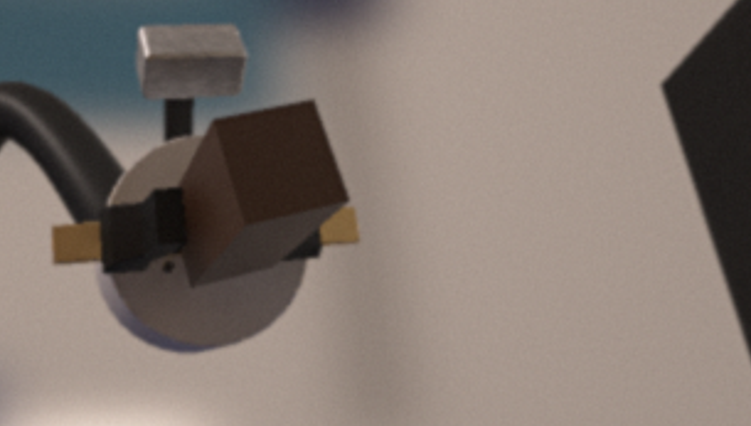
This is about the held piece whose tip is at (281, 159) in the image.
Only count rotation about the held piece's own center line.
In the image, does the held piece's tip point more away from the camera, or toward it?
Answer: toward
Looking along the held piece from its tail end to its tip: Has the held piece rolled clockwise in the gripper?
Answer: yes
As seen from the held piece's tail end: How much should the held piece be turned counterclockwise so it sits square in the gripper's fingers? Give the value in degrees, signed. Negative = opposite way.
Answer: 9.5
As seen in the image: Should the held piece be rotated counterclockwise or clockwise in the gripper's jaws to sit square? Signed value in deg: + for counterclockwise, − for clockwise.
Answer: -9.5
